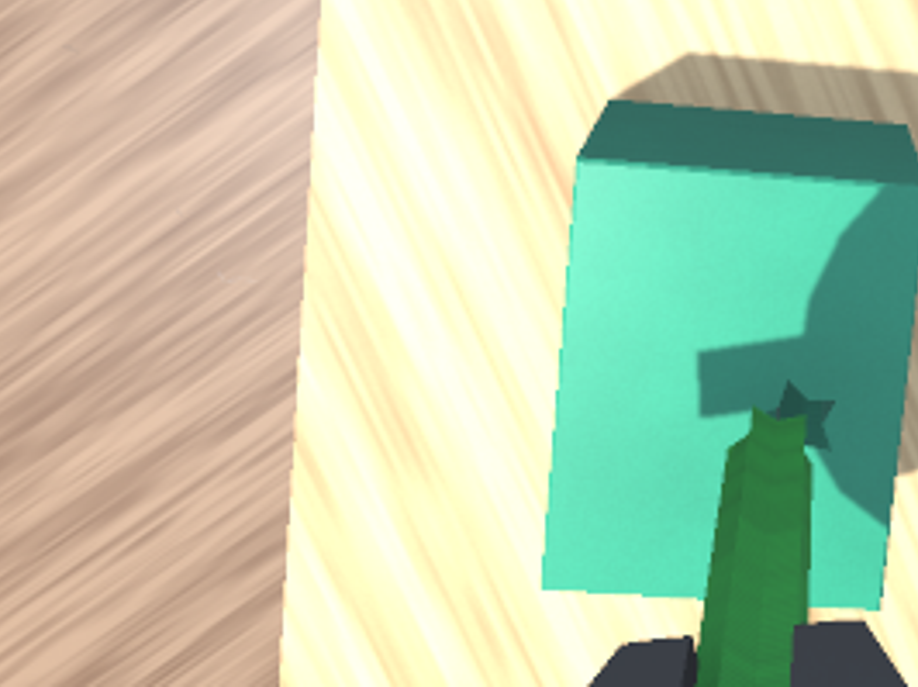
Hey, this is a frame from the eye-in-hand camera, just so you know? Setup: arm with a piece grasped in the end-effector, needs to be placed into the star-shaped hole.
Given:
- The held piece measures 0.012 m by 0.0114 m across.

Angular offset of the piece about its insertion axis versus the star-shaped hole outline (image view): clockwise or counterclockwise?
counterclockwise
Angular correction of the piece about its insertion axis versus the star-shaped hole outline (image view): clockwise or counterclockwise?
clockwise
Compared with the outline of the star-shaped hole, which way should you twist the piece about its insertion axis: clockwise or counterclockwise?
Twist it clockwise.
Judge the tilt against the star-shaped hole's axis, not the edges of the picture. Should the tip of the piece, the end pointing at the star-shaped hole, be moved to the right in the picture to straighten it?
No
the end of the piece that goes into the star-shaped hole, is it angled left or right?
right
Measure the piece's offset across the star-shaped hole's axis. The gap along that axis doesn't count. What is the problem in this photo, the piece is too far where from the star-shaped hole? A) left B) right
A
